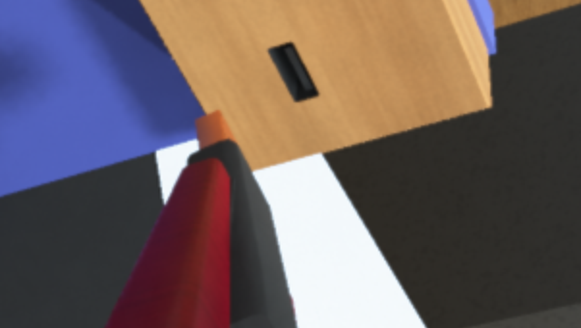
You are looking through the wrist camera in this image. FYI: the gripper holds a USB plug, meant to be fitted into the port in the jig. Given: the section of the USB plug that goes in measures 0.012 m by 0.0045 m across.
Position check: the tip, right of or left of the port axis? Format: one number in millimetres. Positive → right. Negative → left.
-9
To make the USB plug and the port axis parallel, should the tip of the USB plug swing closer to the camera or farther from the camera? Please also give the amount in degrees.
Closer, 8.3°
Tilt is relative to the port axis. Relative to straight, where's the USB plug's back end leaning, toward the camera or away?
It's leaning toward the camera.
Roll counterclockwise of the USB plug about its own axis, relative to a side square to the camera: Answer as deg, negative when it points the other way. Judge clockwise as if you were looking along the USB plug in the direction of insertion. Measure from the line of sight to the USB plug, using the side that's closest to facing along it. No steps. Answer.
15.0
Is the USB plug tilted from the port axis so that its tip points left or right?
Left
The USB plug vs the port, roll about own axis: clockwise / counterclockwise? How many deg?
Clockwise, 2.4°
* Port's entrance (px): (293, 72)
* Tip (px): (221, 141)
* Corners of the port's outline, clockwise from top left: (266, 49), (292, 40), (320, 95), (294, 103)
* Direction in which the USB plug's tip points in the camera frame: [-0.16, -0.46, 0.87]
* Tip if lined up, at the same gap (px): (279, 147)
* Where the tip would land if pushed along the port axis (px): (240, 67)
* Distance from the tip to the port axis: 10 mm
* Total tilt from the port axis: 16.0°
